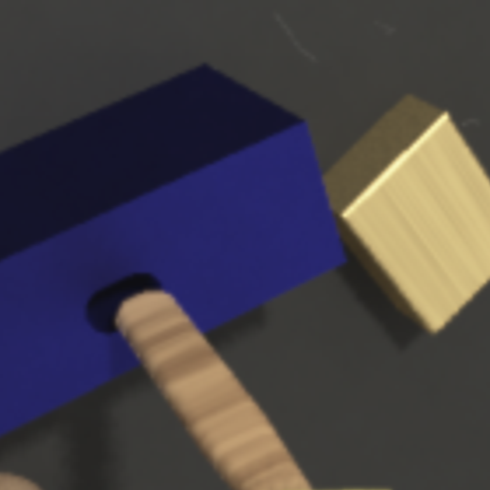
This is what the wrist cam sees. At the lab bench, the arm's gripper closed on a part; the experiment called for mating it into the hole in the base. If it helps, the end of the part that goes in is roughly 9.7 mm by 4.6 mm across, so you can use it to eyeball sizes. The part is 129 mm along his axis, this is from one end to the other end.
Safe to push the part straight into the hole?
No. Swing the part's tail end 5° to the right, pivoting on its leading end. Move the part 1.6 mm to the left. Then guide it straight in.
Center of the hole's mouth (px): x=124, y=303
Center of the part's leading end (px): x=138, y=303
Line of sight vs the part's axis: 28°
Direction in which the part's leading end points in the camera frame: [-0.45, -0.48, 0.76]
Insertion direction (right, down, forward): [-0.52, -0.45, 0.73]
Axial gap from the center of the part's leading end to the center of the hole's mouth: 2.1 mm
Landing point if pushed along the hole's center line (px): x=133, y=298
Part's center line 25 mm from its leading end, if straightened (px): x=201, y=366
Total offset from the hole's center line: 1.6 mm
